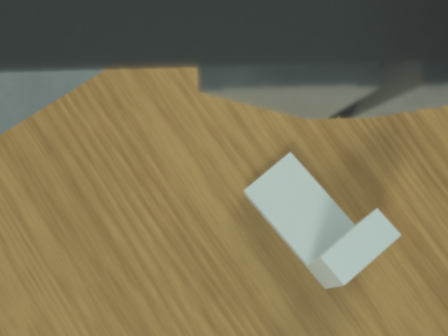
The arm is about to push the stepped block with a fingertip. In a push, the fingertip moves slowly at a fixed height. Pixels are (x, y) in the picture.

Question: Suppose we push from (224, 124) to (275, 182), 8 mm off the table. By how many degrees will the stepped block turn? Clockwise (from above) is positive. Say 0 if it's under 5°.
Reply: 0
